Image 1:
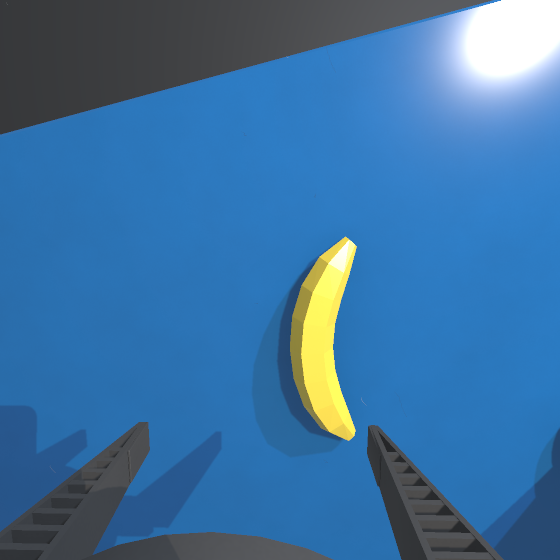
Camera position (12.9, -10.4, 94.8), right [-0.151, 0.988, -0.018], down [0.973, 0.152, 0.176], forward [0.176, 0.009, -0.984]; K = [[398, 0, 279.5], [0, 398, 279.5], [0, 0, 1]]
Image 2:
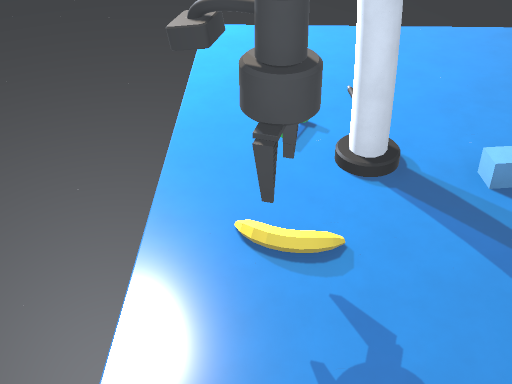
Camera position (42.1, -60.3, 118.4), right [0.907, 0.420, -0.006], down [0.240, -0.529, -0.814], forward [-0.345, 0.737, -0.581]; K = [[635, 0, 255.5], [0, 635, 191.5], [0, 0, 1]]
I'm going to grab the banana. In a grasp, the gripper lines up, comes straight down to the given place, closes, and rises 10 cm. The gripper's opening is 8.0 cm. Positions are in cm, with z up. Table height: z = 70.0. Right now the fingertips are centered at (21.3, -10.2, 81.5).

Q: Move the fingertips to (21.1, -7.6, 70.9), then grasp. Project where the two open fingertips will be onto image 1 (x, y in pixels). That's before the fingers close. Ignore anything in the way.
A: (248, 345) and (376, 347)

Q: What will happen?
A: It's held firmly, and lifts cleanly.

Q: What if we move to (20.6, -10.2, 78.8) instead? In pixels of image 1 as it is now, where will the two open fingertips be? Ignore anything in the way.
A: (172, 387) and (357, 389)

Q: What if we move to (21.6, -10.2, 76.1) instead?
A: (185, 382) and (345, 385)

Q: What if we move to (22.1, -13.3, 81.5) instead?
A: (65, 444) and (281, 447)

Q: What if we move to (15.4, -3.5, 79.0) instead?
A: (347, 296) and (547, 298)

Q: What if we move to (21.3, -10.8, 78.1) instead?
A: (161, 392) and (339, 394)
